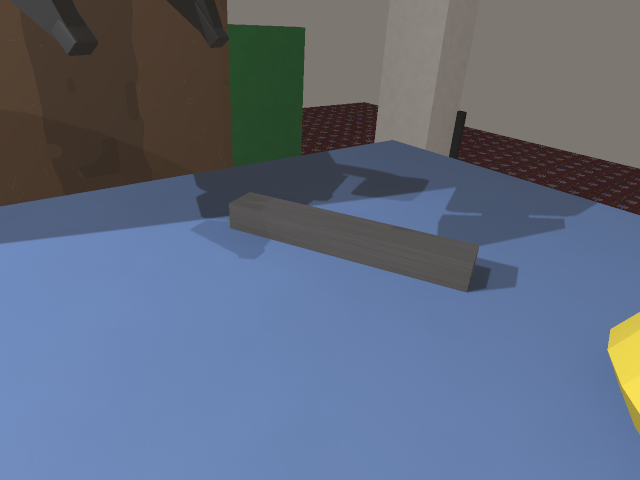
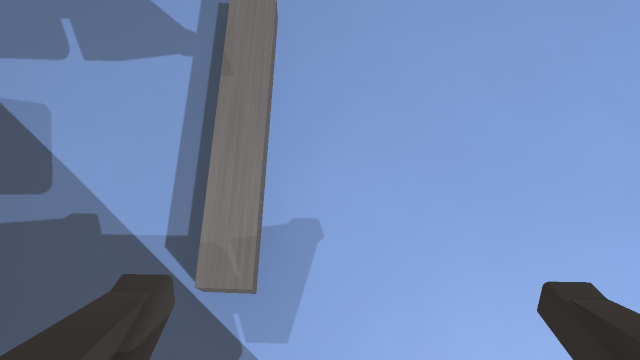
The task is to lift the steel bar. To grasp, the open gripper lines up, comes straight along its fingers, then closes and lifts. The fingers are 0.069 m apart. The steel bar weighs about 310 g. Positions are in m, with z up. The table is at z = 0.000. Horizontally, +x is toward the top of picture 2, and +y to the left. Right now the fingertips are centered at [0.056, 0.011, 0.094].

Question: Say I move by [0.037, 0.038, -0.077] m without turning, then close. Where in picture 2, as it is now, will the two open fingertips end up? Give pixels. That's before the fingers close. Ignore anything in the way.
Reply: [137, 209] and [323, 213]

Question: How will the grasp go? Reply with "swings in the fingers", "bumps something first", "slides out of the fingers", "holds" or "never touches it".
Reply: slides out of the fingers

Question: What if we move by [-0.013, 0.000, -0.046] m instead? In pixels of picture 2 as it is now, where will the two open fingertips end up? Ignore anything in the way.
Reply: [214, 355] and [465, 358]

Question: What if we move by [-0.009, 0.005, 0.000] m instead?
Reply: [138, 344] and [517, 349]
